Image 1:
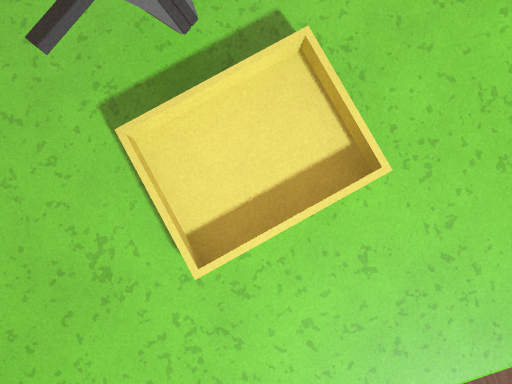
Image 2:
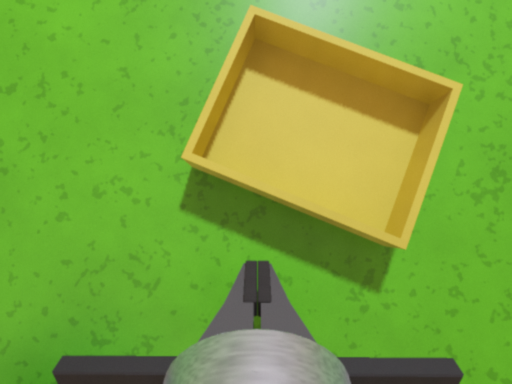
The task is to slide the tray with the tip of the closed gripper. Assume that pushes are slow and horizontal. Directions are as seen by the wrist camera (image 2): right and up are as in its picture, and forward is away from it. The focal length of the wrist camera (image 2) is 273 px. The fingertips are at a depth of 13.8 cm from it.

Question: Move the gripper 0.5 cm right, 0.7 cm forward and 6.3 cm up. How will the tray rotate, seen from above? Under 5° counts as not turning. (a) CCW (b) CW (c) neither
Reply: b
